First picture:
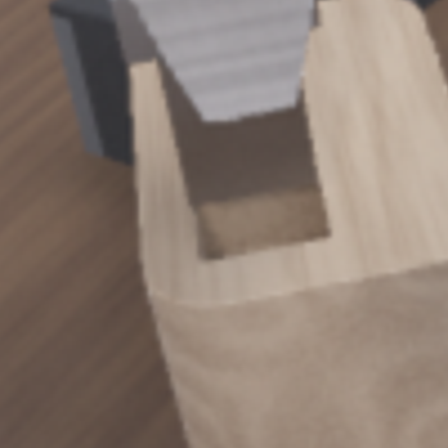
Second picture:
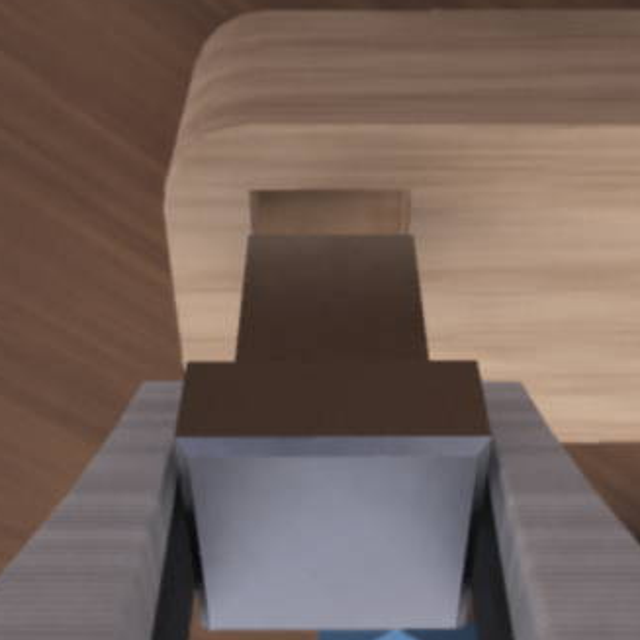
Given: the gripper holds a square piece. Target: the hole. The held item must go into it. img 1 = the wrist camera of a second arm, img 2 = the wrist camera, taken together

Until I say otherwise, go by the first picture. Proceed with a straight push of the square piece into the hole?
Yes. It's lined up and straight, so guide it straight in.
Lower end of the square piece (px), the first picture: (249, 160)
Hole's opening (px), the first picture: (259, 212)
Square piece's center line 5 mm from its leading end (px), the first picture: (242, 126)
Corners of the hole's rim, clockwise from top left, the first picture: (190, 189), (316, 164), (332, 237), (198, 263)
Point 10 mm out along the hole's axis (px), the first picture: (246, 147)
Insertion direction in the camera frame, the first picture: [0.12, 0.79, 0.60]
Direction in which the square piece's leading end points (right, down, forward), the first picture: [0.12, 0.79, 0.60]
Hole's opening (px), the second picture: (330, 257)
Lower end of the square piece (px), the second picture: (331, 301)
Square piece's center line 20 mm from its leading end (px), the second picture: (332, 437)
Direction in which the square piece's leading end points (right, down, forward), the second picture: [-0.01, -0.64, 0.77]
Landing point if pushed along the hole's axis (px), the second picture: (330, 257)
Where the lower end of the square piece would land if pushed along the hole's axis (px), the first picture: (259, 212)

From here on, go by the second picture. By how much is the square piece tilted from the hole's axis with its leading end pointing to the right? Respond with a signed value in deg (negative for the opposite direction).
0
